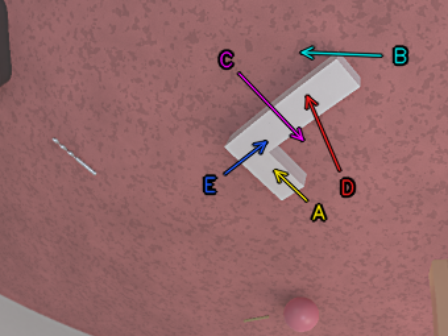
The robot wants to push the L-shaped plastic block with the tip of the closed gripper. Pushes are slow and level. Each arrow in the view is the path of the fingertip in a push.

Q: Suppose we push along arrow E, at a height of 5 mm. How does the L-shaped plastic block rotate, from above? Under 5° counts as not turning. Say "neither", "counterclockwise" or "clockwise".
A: neither
